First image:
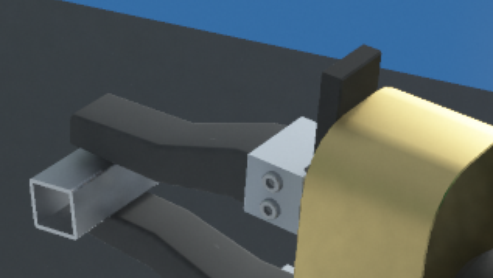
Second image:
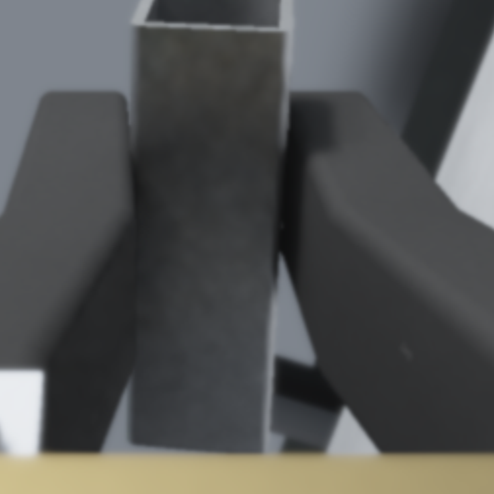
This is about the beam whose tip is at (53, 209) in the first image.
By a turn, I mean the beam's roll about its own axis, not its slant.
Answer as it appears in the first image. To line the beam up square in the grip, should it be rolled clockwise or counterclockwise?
Clockwise
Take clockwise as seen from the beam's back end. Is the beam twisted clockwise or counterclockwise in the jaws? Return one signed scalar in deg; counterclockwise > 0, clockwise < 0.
-9
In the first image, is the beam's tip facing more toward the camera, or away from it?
Toward
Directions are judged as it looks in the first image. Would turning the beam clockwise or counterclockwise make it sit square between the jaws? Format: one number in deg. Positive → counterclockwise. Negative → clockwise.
-9
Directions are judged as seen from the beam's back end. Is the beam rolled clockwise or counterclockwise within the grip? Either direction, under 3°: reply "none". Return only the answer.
Clockwise
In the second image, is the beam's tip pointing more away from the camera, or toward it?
Away
